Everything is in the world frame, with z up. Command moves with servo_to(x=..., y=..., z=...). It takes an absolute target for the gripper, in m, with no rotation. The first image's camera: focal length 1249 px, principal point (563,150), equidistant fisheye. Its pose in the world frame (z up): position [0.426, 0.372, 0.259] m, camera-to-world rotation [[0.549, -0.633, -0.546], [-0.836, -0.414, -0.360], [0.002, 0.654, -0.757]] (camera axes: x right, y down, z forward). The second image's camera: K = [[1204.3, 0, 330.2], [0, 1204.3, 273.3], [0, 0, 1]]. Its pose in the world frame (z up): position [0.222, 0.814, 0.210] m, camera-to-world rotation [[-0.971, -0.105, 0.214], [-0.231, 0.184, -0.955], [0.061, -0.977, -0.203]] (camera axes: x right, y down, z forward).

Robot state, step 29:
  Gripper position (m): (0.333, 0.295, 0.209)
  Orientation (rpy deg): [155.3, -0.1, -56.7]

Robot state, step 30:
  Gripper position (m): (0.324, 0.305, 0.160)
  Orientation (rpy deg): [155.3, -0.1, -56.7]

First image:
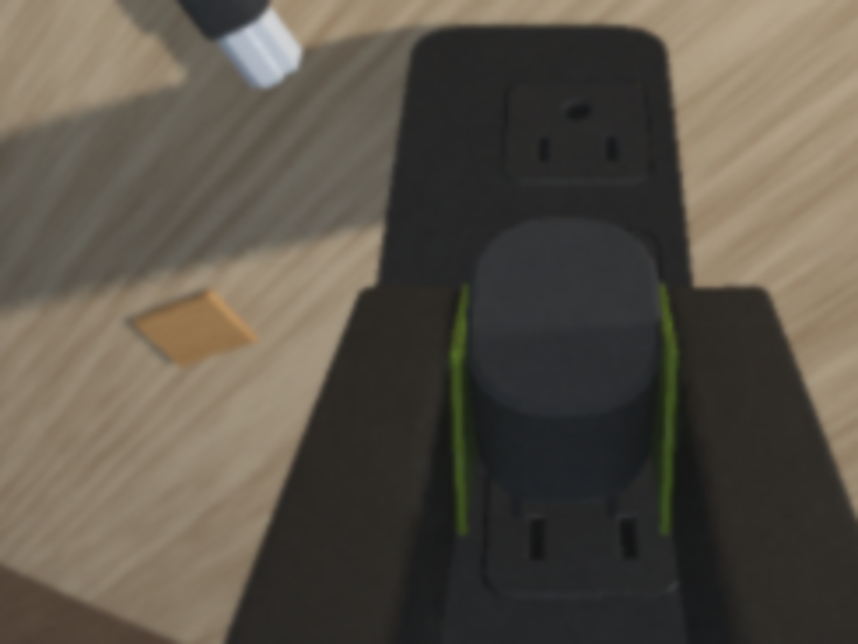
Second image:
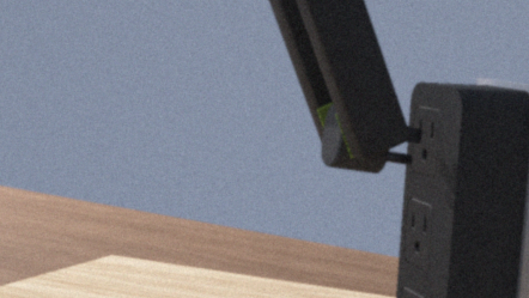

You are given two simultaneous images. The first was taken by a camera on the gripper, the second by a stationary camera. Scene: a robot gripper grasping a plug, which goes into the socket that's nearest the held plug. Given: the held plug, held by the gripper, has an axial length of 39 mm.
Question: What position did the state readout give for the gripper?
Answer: (0.324, 0.305, 0.160)

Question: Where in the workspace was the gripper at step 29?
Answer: (0.333, 0.295, 0.209)
